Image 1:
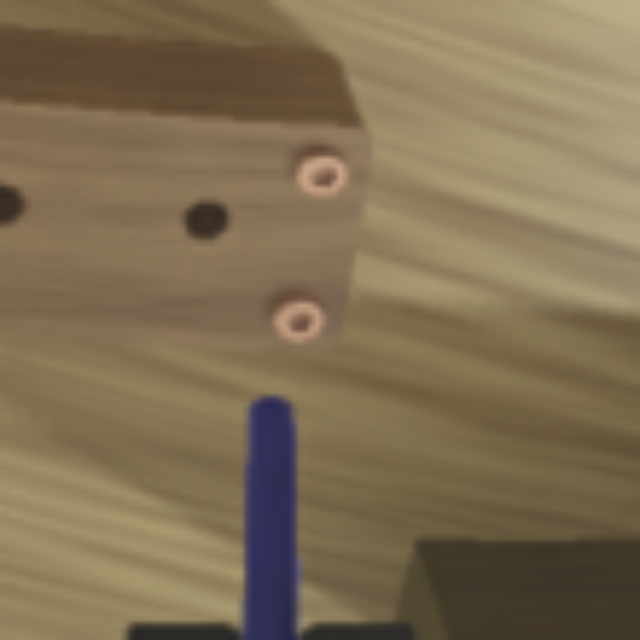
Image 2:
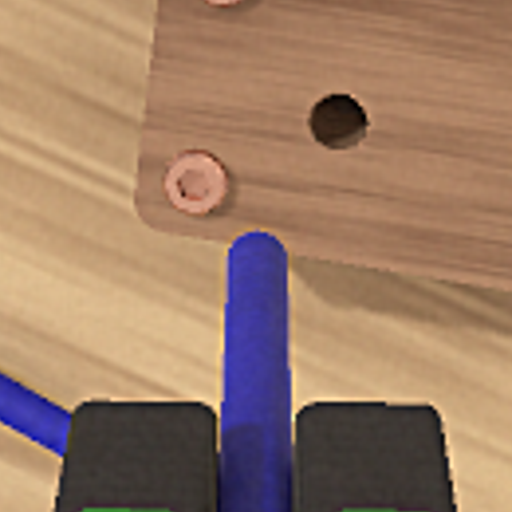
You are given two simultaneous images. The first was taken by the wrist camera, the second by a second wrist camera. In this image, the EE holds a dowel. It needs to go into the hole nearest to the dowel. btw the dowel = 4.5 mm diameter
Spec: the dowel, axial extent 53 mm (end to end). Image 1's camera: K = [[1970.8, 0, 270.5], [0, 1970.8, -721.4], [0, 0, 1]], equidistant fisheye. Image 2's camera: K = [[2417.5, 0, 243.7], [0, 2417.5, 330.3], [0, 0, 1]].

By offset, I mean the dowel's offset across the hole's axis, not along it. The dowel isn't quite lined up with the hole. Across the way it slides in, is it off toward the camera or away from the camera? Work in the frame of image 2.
away

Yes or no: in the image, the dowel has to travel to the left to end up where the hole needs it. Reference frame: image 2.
No

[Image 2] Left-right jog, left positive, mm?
-2.1 mm

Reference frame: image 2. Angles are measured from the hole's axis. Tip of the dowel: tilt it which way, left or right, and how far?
7° to the right
